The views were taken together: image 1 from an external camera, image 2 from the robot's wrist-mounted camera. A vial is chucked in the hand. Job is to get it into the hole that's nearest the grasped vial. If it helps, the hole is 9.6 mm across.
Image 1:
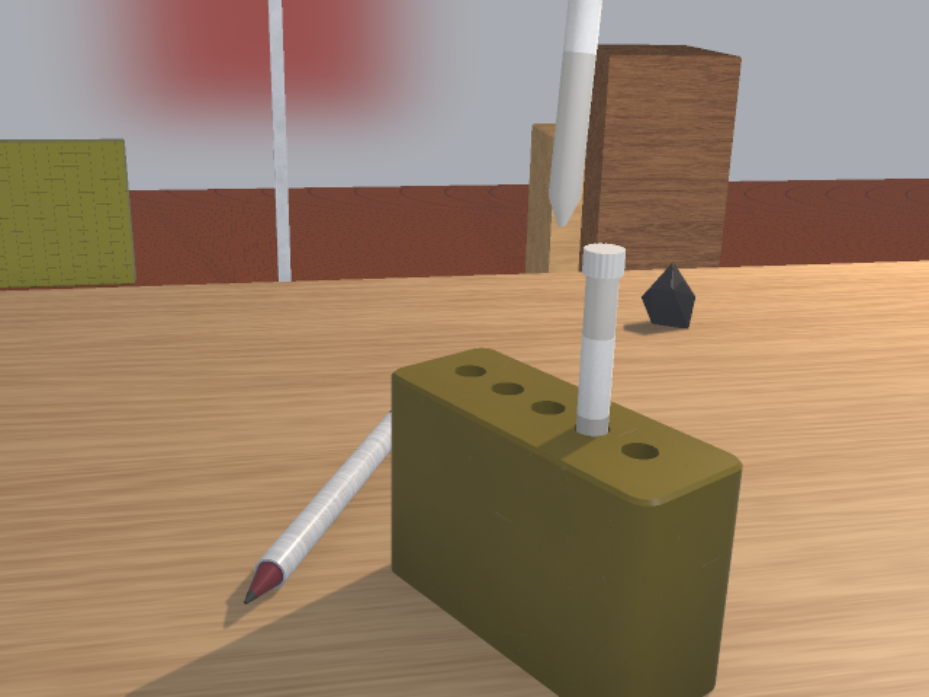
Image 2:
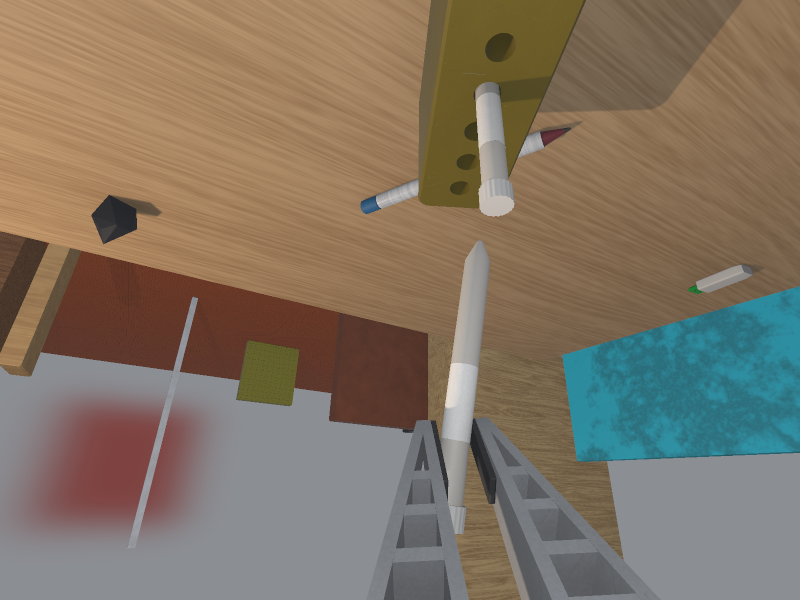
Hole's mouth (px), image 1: (548, 407)
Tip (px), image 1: (561, 226)
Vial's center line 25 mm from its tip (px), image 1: (571, 128)
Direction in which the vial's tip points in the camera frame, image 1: [-0.09, 0.98, 0.19]
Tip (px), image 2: (480, 242)
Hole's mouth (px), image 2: (476, 131)
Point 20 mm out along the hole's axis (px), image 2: (479, 171)
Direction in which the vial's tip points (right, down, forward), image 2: [0.18, -0.92, 0.34]
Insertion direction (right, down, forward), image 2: [0.03, -0.91, 0.41]
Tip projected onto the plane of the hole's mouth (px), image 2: (473, 131)
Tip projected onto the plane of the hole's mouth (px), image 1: (551, 406)
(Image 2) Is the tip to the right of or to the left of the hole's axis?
Left
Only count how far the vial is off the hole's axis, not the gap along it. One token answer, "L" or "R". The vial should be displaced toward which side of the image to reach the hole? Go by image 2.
R
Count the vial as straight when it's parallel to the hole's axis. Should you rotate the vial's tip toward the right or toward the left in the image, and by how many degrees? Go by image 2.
Toward the left, 9°
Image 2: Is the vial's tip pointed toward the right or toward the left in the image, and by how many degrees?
Toward the right, 9°
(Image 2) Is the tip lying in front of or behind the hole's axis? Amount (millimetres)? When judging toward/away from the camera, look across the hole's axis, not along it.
0.3 mm in front
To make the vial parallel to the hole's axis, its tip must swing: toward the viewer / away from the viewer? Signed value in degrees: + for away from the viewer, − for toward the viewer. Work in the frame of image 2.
2
